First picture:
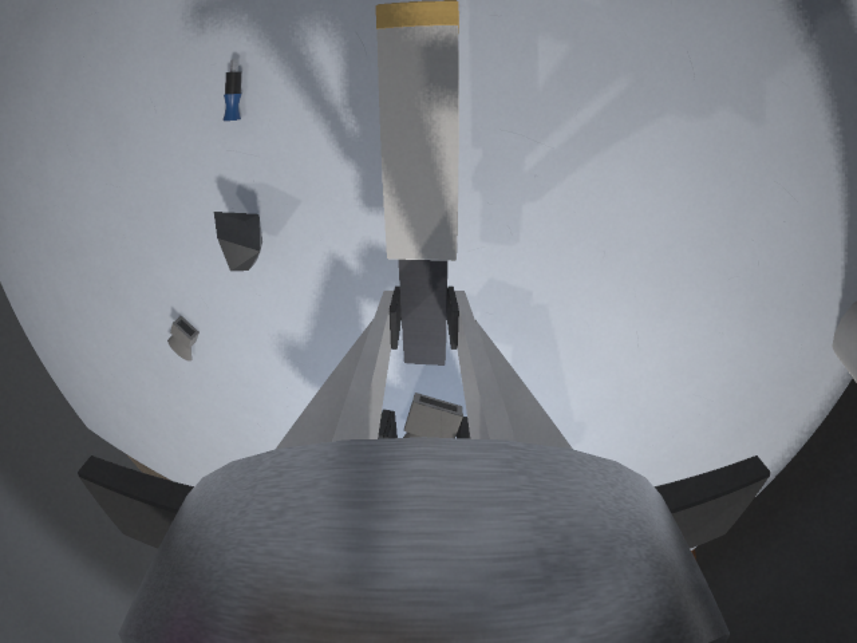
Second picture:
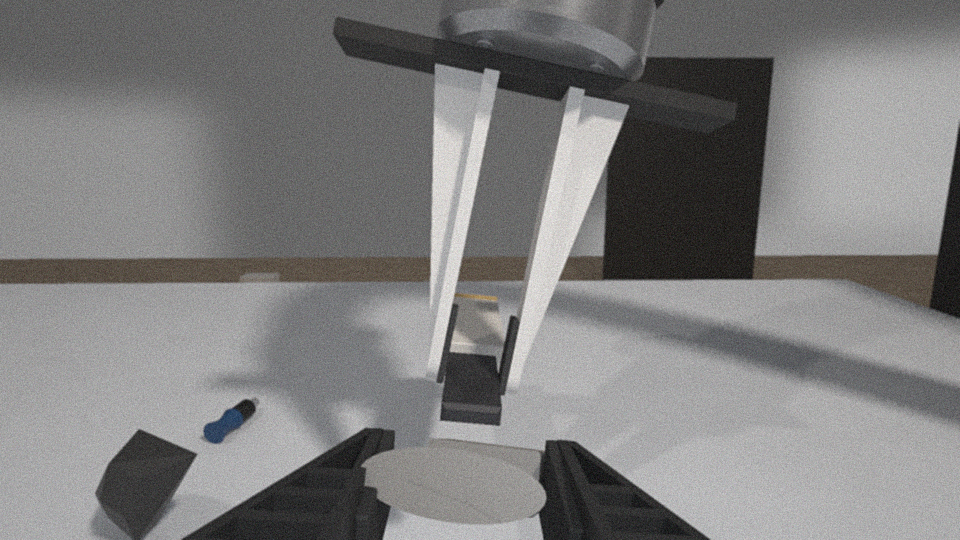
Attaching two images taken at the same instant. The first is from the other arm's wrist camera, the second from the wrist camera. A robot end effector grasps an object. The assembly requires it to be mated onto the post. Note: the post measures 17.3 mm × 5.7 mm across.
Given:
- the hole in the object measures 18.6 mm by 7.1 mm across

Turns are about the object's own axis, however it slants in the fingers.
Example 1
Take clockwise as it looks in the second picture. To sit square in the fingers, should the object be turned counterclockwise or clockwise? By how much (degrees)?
3° counterclockwise
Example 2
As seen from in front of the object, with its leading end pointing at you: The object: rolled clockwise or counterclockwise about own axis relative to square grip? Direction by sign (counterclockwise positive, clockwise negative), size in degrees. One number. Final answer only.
+3
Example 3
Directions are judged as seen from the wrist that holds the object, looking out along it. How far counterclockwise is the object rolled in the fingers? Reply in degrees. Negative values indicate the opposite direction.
-3
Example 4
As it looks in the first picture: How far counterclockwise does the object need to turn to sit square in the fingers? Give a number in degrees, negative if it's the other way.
-3
